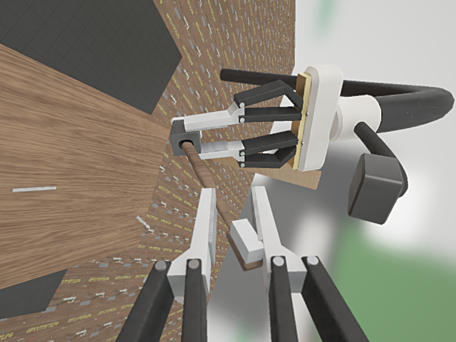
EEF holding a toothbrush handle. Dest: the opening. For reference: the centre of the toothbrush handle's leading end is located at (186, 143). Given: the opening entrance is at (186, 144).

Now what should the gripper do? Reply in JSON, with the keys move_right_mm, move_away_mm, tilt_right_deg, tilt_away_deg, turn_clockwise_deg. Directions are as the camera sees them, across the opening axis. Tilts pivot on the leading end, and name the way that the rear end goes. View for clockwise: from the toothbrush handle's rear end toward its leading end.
{"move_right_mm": -0.1, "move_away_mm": 2.0, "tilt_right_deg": -15, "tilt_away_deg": 4, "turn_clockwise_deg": -11}
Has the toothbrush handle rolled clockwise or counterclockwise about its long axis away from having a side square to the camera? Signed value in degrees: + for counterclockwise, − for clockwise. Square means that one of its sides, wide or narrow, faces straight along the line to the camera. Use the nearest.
-29
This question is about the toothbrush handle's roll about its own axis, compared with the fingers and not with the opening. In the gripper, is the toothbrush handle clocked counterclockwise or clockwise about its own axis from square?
Clockwise
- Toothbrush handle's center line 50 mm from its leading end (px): (200, 169)
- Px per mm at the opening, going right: 1.0
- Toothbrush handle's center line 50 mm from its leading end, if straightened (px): (184, 172)
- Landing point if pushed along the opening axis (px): (186, 143)
